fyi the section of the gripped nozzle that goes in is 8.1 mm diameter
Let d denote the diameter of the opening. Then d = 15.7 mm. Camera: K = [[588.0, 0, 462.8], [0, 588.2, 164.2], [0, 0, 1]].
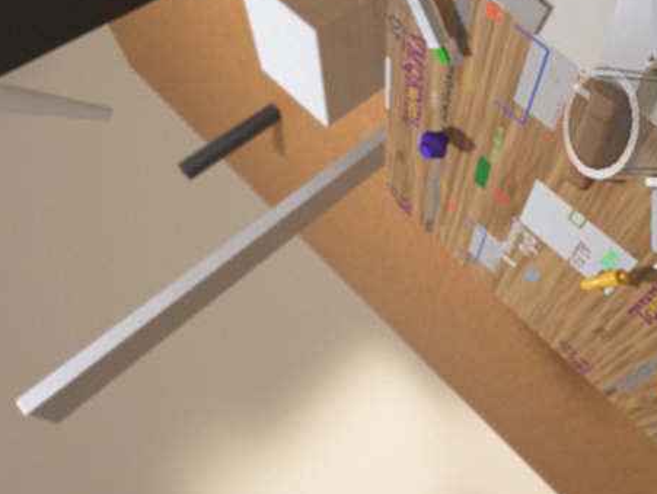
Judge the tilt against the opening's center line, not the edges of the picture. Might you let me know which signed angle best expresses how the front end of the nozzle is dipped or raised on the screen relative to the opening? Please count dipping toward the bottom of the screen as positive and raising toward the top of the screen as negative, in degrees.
+8°
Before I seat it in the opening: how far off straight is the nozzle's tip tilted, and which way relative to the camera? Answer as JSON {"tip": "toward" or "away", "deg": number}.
{"tip": "away", "deg": 6}
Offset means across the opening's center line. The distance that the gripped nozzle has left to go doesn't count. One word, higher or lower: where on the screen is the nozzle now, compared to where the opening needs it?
lower
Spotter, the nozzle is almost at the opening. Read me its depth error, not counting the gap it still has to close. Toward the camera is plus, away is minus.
-2 mm
